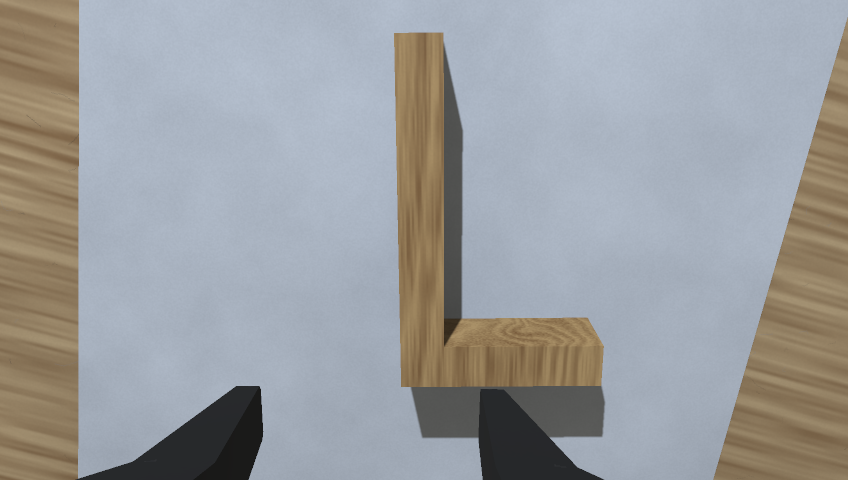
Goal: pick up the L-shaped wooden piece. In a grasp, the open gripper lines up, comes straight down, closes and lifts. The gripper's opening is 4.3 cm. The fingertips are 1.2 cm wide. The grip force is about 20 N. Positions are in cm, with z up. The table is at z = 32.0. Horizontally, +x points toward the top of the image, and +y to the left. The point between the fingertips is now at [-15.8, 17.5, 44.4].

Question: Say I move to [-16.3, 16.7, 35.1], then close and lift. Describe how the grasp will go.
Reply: The fingers miss it, and close on air.

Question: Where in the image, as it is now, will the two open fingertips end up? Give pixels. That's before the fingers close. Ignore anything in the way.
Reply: [354, 279] and [485, 281]

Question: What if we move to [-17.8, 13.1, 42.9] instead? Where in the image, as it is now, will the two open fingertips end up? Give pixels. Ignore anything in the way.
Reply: [480, 456] and [670, 459]

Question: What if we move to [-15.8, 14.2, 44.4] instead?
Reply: [433, 411] and [650, 413]

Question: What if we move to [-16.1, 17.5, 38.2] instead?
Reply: [311, 310] and [463, 312]

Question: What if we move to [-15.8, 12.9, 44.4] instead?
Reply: [494, 411] and [712, 413]
